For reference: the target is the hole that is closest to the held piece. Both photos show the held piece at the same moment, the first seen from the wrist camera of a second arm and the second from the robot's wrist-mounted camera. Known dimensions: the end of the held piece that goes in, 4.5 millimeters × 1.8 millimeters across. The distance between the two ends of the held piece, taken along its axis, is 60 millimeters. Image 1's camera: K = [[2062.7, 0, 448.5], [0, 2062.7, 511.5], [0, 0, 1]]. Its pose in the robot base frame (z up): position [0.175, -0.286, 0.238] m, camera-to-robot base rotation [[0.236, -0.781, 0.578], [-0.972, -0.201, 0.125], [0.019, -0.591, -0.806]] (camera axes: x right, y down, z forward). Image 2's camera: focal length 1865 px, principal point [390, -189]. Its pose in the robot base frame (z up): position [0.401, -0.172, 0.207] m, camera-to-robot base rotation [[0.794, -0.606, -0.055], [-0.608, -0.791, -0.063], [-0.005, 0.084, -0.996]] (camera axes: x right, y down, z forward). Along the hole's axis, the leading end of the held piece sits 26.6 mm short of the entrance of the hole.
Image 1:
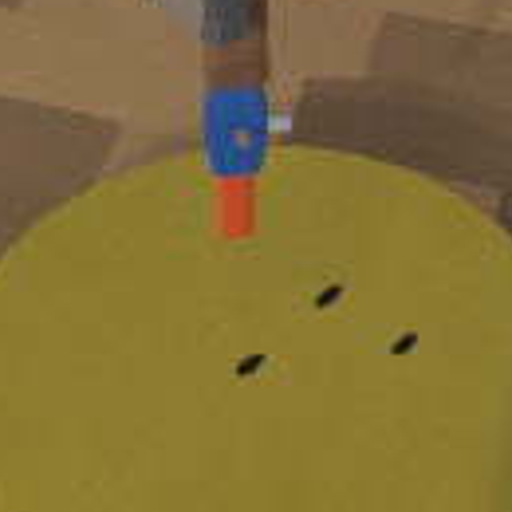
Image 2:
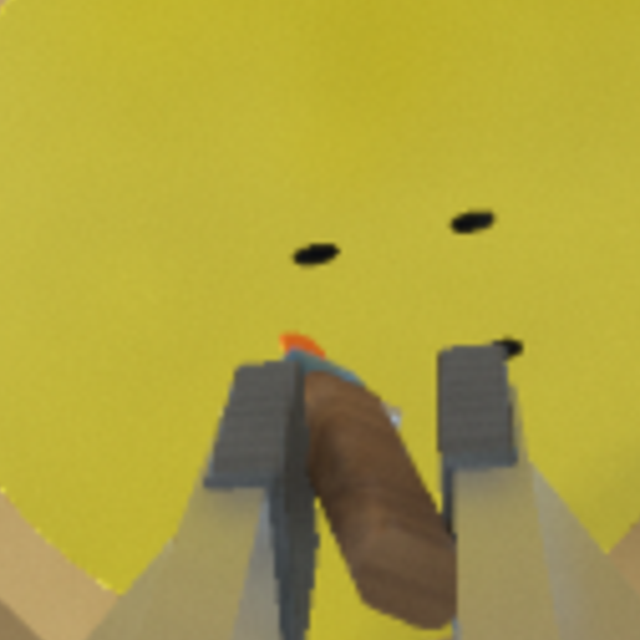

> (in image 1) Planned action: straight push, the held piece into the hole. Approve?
No. Swing the held piece's tail end 4 deg left and 11 deg to the near side, pivoting on its tip. Twist it 37 deg counterclockwise, as seen from its tail end. Then push it straight in.
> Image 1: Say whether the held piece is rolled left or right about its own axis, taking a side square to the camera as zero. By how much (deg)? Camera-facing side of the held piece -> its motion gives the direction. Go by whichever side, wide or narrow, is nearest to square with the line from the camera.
Can't tell exactly from this view: probably between 6 deg right and 44 deg right. I'd look again from closer, or from another side.
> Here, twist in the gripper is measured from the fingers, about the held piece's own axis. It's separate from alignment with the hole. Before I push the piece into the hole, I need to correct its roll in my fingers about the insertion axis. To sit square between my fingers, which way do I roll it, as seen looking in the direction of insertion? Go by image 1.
Counterclockwise
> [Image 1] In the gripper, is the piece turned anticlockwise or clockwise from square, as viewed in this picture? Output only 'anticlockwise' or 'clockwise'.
clockwise
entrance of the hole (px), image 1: [249, 364]
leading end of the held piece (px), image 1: [236, 234]
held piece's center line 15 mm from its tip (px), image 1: [236, 136]
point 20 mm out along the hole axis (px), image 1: [241, 268]
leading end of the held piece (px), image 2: [301, 344]
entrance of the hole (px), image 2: [315, 254]
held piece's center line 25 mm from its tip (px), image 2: [336, 419]
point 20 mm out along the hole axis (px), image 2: [306, 321]
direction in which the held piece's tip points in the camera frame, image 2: [-0.16, 0.04, 0.99]
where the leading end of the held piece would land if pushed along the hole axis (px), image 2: [314, 253]
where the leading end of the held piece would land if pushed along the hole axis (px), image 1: [248, 364]
